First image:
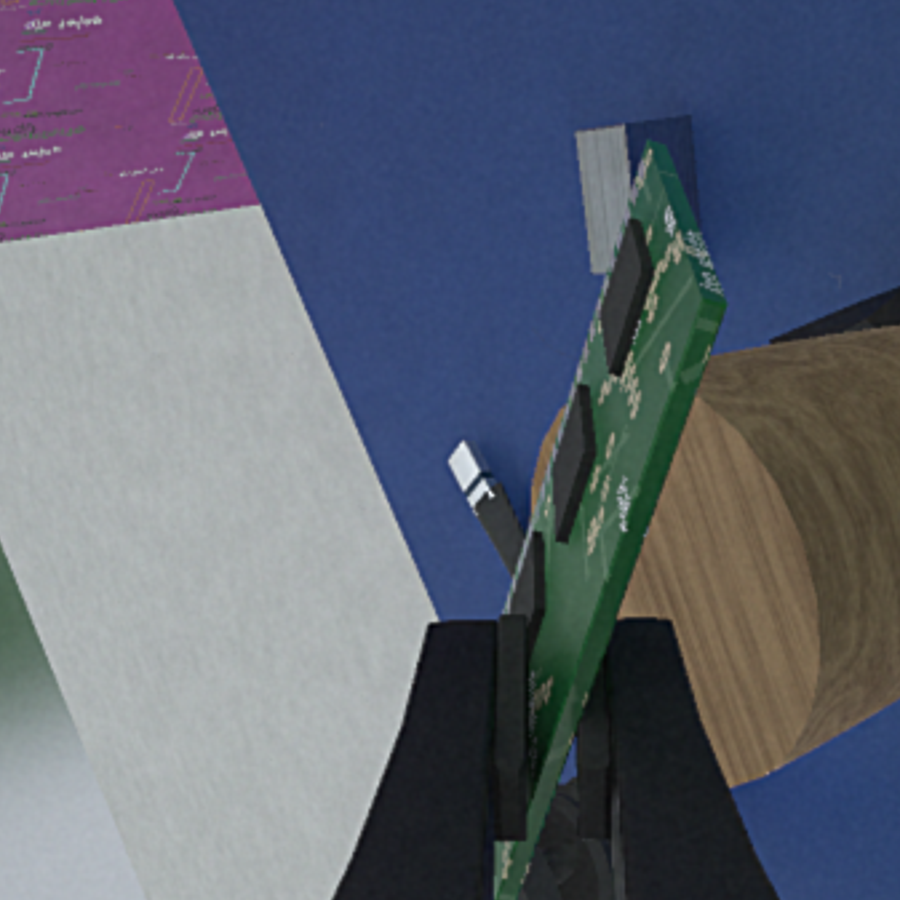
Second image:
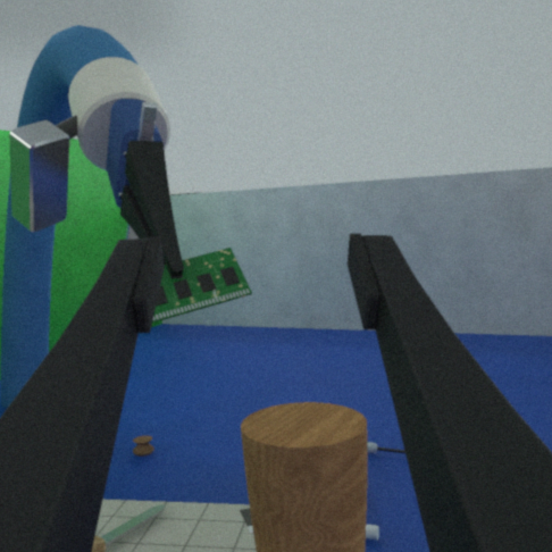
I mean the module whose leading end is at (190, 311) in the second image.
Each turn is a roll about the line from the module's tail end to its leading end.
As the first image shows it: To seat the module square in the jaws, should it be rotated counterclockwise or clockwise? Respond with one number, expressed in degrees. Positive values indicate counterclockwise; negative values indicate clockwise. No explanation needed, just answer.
16

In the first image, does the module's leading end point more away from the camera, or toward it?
away

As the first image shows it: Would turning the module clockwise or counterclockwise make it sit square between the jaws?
counterclockwise

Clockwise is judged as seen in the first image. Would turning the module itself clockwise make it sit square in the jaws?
no

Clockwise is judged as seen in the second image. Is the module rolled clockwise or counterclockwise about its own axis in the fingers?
counterclockwise

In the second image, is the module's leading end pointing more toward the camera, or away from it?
toward
